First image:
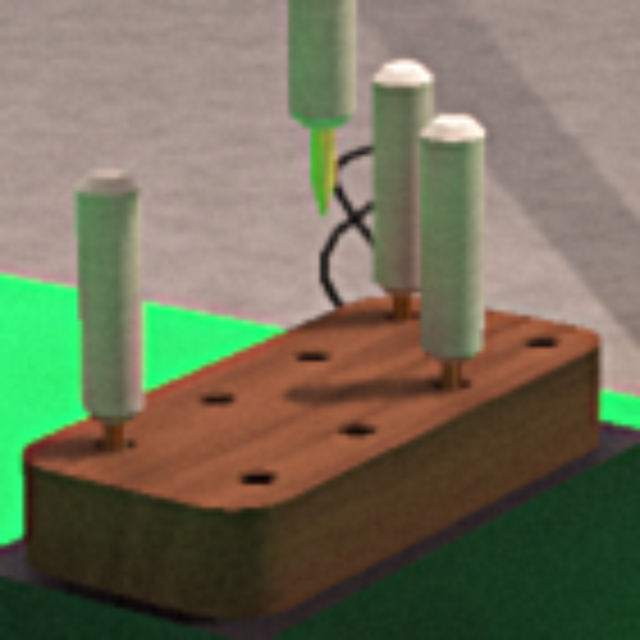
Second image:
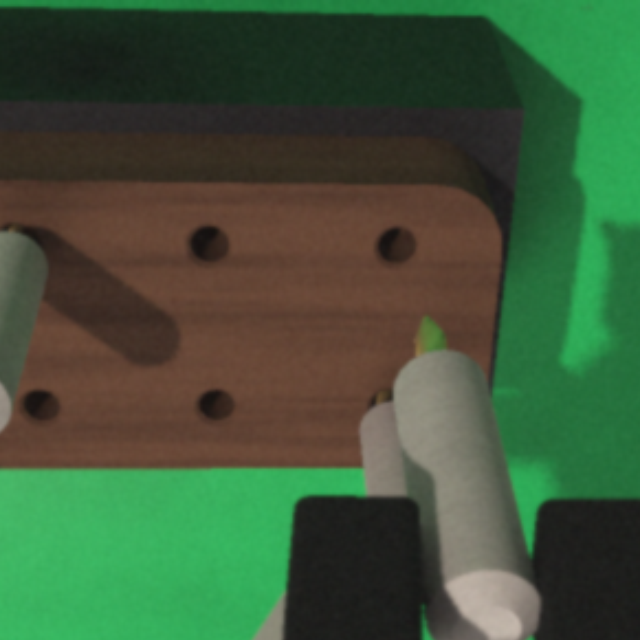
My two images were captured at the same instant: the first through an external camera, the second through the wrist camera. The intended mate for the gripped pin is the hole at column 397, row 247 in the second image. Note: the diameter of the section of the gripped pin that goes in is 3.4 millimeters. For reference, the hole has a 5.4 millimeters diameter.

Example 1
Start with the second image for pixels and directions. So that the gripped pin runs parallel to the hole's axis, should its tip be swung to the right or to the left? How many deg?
0 degrees

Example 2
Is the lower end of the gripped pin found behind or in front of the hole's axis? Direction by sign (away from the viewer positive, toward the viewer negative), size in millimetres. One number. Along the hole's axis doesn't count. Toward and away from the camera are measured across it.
-11.5

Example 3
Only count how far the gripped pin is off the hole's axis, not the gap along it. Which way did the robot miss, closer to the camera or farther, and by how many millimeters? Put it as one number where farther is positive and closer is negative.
-11.5 mm
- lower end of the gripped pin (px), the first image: (323, 217)
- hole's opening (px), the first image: (256, 476)
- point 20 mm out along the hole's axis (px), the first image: (254, 347)
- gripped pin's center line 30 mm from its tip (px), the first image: (321, 9)
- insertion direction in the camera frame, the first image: [0.06, 0.95, 0.30]
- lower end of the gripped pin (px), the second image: (425, 317)
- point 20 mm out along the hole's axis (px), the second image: (409, 317)
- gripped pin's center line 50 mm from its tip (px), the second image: (483, 615)
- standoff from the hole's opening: 41.3 mm
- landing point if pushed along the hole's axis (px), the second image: (396, 167)
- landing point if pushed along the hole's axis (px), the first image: (324, 490)
